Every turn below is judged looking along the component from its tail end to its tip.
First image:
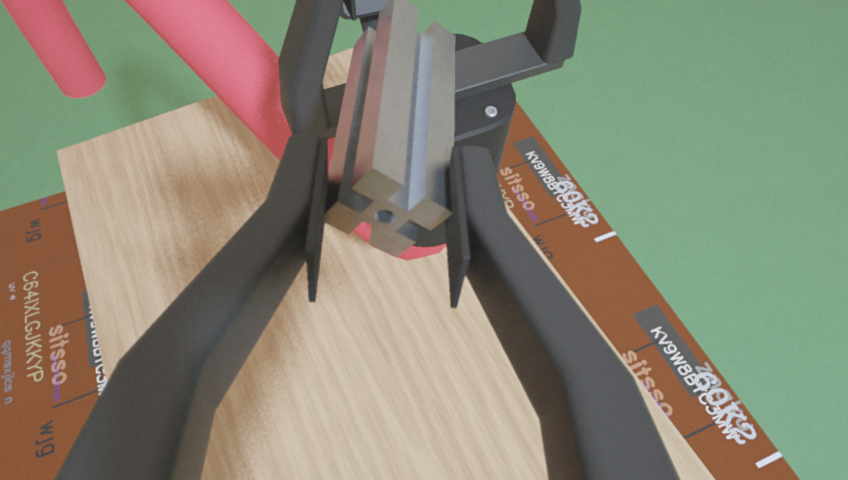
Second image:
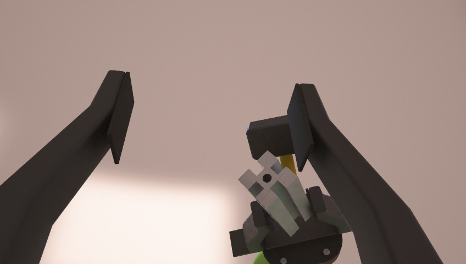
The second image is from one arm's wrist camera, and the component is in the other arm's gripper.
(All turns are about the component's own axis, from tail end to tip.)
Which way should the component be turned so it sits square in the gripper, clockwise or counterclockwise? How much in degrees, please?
counterclockwise, 32°
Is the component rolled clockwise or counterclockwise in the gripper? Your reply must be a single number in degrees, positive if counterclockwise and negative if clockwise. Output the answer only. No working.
-32
